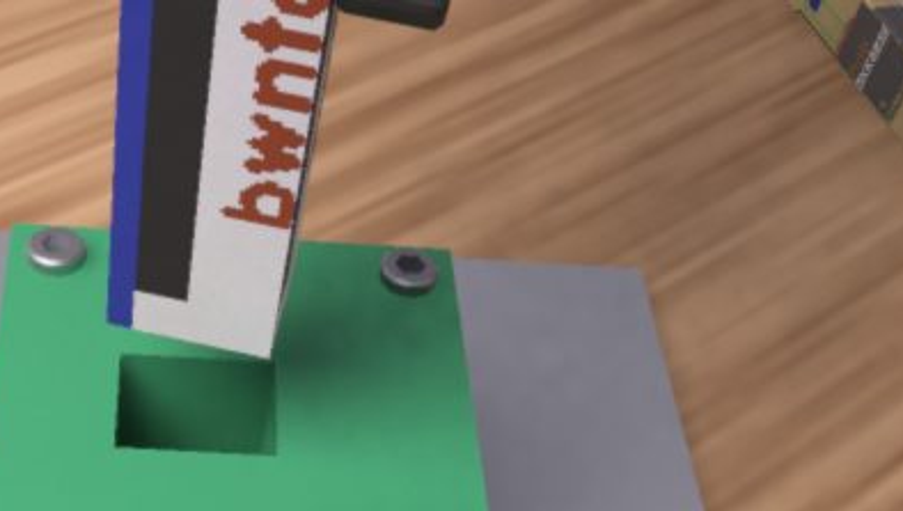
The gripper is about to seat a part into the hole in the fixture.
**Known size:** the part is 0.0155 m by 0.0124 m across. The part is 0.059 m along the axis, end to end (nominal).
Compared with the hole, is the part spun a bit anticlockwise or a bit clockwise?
clockwise

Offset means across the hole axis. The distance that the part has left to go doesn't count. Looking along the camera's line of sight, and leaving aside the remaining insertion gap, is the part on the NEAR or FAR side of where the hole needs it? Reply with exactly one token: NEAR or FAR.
NEAR

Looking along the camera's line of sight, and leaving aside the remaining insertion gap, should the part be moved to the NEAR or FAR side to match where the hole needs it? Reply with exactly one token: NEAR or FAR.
FAR

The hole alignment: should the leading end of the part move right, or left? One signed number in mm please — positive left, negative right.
-0.5

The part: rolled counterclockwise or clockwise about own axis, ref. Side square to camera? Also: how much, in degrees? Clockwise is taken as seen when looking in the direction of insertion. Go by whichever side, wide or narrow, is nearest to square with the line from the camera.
8.2 deg clockwise

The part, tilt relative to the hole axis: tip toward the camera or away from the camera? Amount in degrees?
0.4 deg toward
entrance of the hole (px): (196, 403)
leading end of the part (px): (200, 304)
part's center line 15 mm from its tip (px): (215, 176)
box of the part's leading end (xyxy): [118, 255, 280, 356]
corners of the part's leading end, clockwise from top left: (145, 255), (280, 284), (260, 356), (118, 325)
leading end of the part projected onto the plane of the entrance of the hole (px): (191, 411)
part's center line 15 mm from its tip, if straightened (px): (212, 176)
